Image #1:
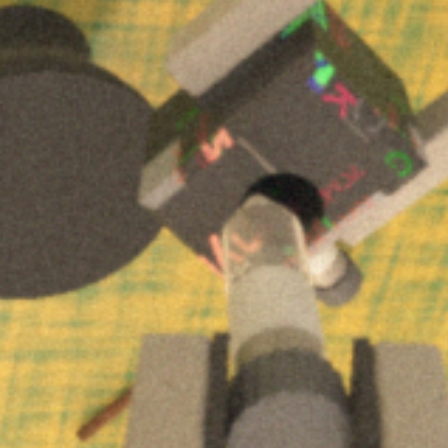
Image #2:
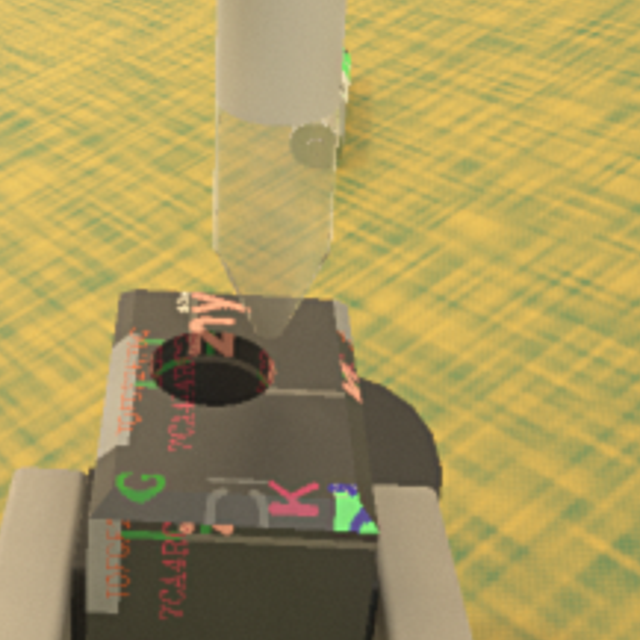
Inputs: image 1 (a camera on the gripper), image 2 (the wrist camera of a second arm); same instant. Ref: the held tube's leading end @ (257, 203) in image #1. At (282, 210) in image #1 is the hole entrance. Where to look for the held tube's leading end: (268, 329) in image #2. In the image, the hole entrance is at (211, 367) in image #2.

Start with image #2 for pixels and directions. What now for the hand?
Swing the held tube's rear end 2 degrees right and 2 degrees away from the camera, pivoting on its leading end. Move the held tube 0.0063 m left. Then push it straight in.
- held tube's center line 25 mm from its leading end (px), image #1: (268, 284)
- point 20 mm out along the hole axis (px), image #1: (286, 271)
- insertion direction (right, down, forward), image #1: [-0.03, -0.34, 0.94]
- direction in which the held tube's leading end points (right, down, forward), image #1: [-0.08, -0.35, 0.93]
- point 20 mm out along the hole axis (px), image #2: (221, 220)
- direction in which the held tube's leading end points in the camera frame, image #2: [-0.02, 0.89, 0.46]
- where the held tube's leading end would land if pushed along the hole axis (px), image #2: (265, 368)
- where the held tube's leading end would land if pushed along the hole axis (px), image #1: (256, 188)
